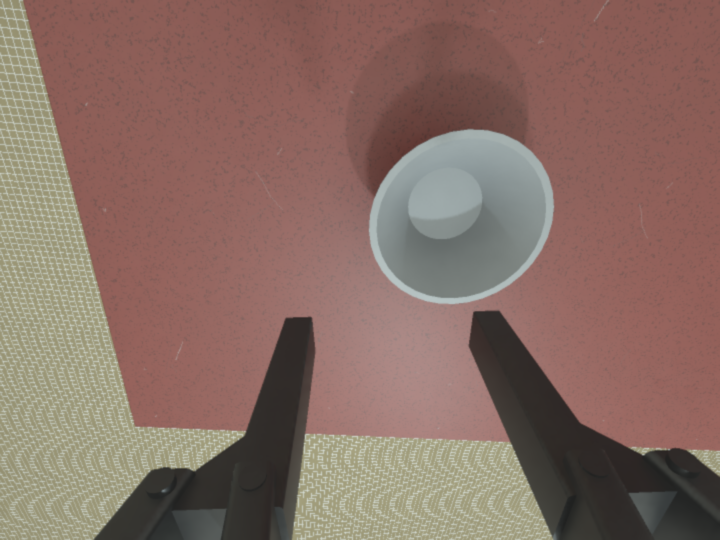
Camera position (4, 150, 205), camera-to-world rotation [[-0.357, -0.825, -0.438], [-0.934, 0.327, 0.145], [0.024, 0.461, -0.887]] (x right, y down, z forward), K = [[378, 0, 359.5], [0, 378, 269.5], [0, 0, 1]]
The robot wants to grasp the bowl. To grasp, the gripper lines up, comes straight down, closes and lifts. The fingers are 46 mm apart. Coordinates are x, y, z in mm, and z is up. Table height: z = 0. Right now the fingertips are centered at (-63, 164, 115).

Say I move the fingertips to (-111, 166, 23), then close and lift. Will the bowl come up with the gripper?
No.

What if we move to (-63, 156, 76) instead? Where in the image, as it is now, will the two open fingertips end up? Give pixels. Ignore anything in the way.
(339, 266) and (460, 263)

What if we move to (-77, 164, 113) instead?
(333, 366) and (479, 361)

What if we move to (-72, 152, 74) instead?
(359, 278) and (475, 274)

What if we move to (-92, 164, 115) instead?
(350, 401) and (490, 396)
